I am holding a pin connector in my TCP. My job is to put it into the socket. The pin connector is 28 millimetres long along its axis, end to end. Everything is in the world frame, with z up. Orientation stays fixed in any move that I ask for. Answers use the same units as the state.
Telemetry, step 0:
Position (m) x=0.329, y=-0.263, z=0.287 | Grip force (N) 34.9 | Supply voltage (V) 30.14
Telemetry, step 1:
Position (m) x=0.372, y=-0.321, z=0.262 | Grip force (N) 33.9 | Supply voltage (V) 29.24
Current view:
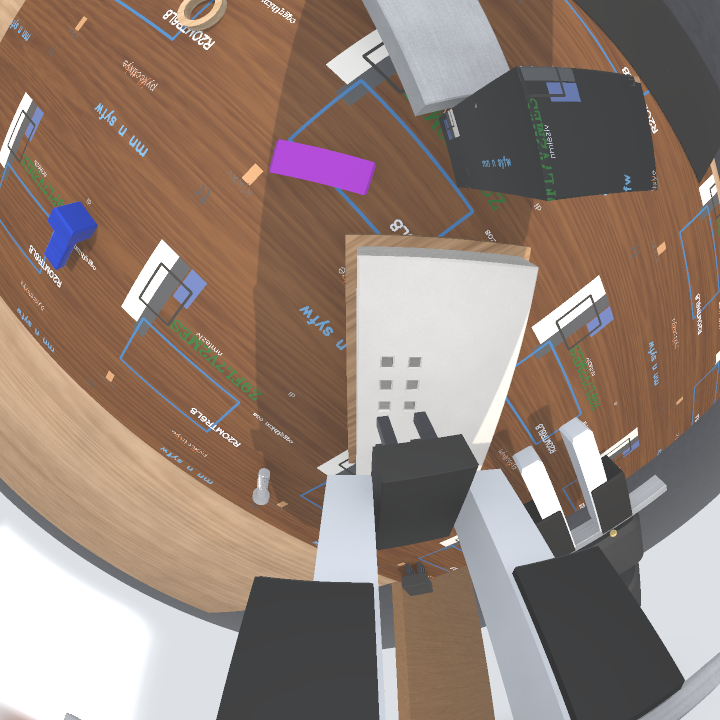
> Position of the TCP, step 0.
x=0.329, y=-0.263, z=0.287
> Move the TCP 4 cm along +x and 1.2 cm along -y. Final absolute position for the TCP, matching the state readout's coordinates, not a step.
x=0.412, y=-0.333, z=0.262
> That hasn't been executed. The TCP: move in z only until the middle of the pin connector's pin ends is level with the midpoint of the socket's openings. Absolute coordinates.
x=0.372, y=-0.321, z=0.220
